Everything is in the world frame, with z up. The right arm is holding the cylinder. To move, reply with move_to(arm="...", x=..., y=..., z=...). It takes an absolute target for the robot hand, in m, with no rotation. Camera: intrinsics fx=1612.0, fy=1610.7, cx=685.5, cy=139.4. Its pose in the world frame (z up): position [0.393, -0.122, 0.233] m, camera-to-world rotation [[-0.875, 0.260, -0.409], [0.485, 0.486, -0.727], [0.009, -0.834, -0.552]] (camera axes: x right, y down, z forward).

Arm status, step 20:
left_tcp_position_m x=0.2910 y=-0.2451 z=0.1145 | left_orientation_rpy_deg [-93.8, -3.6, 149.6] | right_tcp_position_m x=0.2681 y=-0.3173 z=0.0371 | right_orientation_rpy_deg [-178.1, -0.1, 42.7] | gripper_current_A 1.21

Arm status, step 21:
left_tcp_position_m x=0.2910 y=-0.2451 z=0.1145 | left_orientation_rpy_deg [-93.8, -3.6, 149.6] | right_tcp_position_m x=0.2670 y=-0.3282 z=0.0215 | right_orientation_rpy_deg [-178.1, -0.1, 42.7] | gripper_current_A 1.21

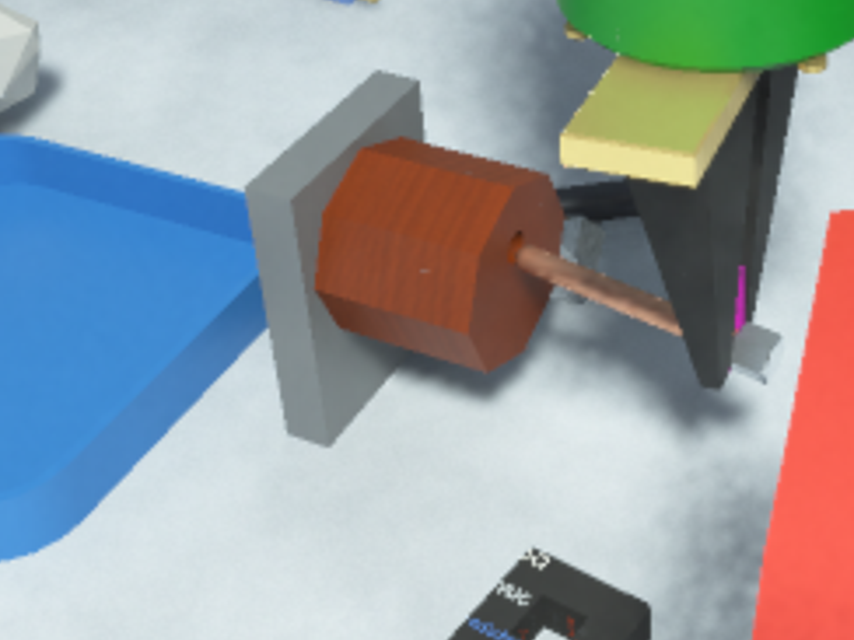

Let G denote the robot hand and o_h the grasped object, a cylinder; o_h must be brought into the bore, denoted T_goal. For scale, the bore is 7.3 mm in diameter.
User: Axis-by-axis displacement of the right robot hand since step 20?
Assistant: x=-0.0011 y=-0.0109 z=-0.0156
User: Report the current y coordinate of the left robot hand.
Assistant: -0.2451
